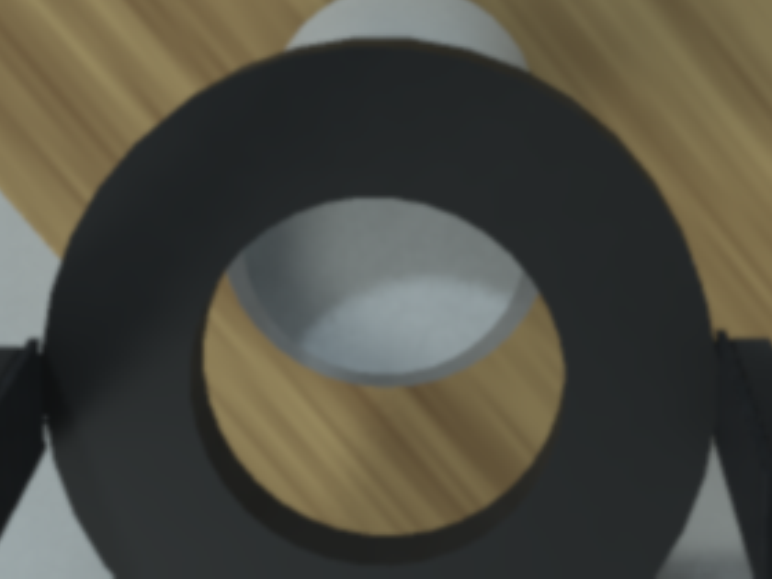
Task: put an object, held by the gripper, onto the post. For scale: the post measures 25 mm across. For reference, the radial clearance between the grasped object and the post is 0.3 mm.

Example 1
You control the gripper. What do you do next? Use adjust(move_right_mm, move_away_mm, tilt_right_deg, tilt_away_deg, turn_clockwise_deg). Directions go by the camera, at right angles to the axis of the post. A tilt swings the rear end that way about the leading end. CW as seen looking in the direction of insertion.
adjust(-1.1, -6.4, 3, 5, 0)
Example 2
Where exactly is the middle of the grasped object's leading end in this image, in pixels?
[383, 359]
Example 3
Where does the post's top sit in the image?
[384, 240]
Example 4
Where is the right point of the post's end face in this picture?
[524, 259]
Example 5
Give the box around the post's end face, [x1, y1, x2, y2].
[242, 103, 525, 373]
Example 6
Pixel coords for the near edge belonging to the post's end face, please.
[402, 105]
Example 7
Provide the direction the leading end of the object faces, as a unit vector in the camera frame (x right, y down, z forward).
[0.05, -0.08, 1.00]
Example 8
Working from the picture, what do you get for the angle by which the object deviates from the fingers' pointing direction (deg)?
6.1 deg
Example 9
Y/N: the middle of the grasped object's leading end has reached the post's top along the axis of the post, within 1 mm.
no
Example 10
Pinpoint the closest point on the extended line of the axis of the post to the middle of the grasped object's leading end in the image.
[379, 272]
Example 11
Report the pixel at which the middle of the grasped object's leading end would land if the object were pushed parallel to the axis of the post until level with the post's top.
[387, 324]
